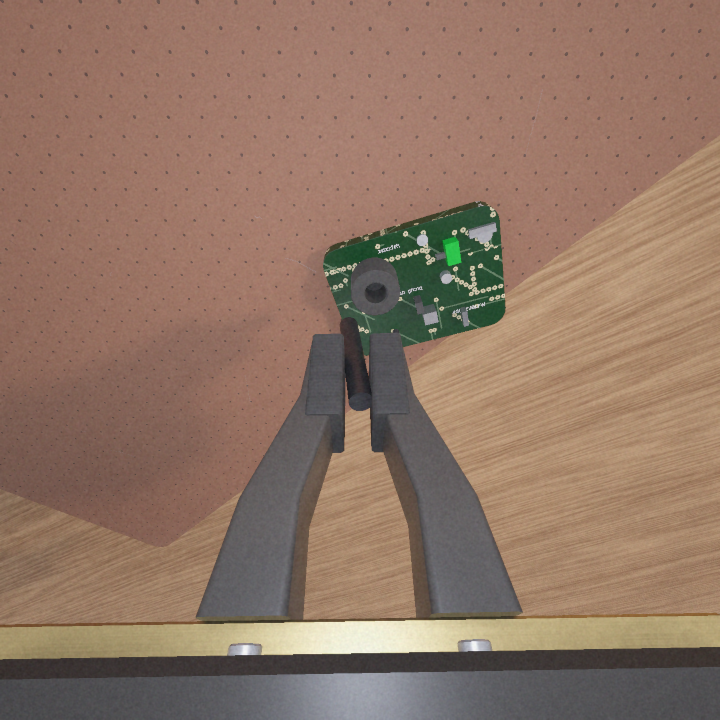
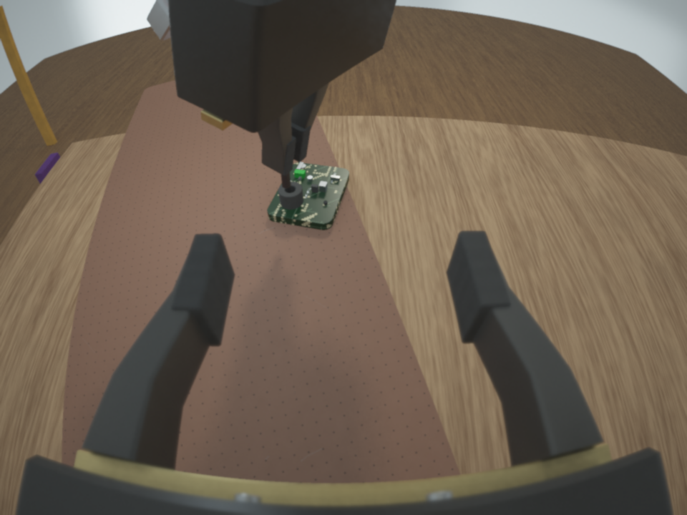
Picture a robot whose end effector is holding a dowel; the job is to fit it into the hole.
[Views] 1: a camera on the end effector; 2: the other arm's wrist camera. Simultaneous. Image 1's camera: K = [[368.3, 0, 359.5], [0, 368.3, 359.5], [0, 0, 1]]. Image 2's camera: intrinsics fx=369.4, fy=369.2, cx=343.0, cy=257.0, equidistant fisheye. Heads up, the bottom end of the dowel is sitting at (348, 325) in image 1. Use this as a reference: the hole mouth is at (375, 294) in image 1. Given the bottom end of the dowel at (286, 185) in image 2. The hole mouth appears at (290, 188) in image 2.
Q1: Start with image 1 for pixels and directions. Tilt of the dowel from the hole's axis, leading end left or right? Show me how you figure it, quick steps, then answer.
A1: Leading end at (348, 325)
30 mm back along its center line: (356, 372)
If it were straight, that would be at (347, 374)
The difference has a component of 8.5 px right
At about 3.18 px/mm, that's 8.5 / 3.18 = 2.7 mm
Its back end leans asin(2.7 / 30) = 5° that way, so its leading end points left
Answer: left
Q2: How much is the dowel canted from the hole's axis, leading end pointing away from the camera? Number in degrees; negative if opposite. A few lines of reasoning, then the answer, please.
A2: If it were straight, the dowel would be seen about 31° from end-on
It's seen about 30° from end-on
Its back end leans 31 - 30 = 1° closer to the camera, so its leading end points farther from the camera
Answer: 1
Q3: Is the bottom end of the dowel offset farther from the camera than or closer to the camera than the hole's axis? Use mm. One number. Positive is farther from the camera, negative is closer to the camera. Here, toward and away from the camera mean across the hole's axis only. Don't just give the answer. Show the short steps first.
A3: Image 1: leading end at (348, 325), hole at (375, 294)
Image 2: leading end at (286, 185), hole at (290, 188)
Let g be the gap along the axis, d the offset away from image 1's camera, and s the offset to the right in image 1
s ≈ -11.0 mm
In image 1 it looks 10.4 mm out along the axis: 0.44 g + 0.89 d + 0.07 s = 10.4
In image 2 it looks 2.8 mm out along the axis: 0.77 g - 0.4 d + 0.5 s = 2.8
Solving: g = 13.8 mm, d = 5.7 mm
Answer: 5.7
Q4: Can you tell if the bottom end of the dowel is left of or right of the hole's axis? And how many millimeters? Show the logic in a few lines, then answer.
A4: Leading end at (348, 325), hole at (375, 294)
Gap along the axis ≈ 13.8 mm
Pushed straight in, it lands at (349, 307)
Its miss has a component of 27.2 px left
Scale that way ≈ 2.46 px/mm
Offset = 27.2 / 2.46 = 11.1 mm
Answer: 11.1 mm left
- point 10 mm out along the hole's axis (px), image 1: (376, 305)
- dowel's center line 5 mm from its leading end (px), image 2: (286, 180)
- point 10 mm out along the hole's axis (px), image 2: (288, 179)
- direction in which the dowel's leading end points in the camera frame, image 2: [-0.02, 0.69, 0.72]
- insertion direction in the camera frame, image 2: [0.00, 0.63, 0.78]
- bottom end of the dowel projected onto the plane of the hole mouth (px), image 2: (288, 199)
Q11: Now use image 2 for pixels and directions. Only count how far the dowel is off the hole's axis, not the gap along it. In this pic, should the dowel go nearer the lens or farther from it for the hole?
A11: Farther
